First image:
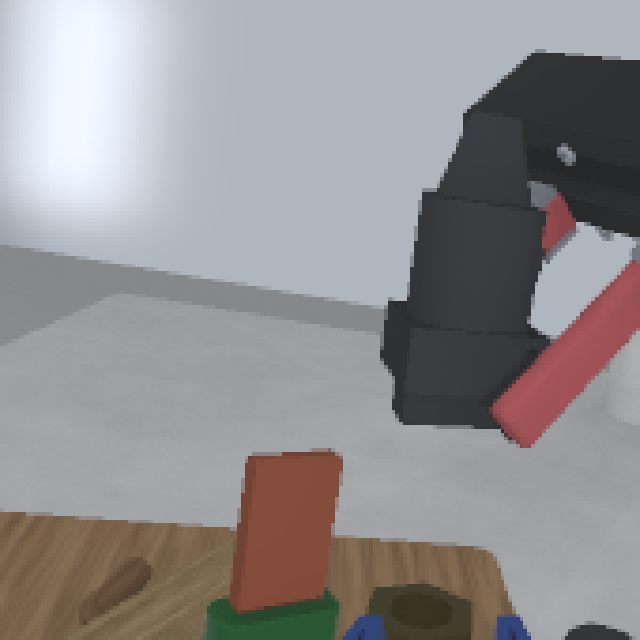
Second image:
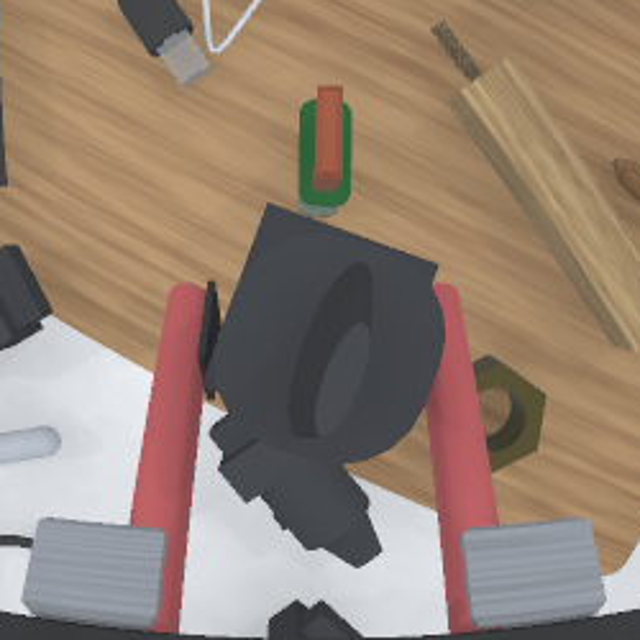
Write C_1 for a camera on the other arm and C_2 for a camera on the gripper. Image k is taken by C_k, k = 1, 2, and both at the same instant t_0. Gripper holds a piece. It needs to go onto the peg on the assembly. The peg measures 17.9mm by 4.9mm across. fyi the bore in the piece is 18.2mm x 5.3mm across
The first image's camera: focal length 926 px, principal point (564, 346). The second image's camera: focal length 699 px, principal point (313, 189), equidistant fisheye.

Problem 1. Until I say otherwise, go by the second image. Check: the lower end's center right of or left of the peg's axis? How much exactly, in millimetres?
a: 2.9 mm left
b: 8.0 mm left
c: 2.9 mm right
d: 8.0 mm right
a
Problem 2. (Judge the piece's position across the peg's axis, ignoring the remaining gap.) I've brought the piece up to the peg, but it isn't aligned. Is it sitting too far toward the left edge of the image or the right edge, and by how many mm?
The left edge, 2.9 mm
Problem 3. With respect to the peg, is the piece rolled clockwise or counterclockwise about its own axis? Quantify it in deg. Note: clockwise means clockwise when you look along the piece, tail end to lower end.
clockwise, 19°
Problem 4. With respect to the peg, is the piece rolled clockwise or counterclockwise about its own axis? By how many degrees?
clockwise, 19°
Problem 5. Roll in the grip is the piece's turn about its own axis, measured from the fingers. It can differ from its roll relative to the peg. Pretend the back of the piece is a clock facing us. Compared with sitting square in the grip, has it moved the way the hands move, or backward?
It has moved the way the hands move, 20°.
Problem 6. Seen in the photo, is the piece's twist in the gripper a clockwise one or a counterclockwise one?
It's a clockwise twist.
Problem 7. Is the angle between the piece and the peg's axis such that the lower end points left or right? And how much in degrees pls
left, 1°
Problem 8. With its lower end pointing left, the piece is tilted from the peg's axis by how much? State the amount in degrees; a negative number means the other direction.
1
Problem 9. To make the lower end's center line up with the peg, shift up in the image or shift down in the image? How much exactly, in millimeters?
up, 33.3 mm
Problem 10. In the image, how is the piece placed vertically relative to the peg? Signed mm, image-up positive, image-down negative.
-33.3 mm
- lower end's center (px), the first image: (452, 419)
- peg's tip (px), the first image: (296, 454)
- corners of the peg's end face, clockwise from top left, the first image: (248, 453), (332, 447), (342, 455), (257, 461)
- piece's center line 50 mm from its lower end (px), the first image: (486, 185)
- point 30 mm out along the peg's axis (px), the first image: (317, 303)
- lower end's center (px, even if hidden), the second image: (315, 313)
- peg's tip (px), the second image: (330, 130)
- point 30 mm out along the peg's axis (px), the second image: (337, 97)
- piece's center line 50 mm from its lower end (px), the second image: (332, 355)
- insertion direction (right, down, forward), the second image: [-0.01, 0.07, 1.00]
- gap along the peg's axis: 6.5 mm
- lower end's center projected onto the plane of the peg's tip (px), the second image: (314, 309)
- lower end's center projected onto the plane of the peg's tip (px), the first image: (447, 447)
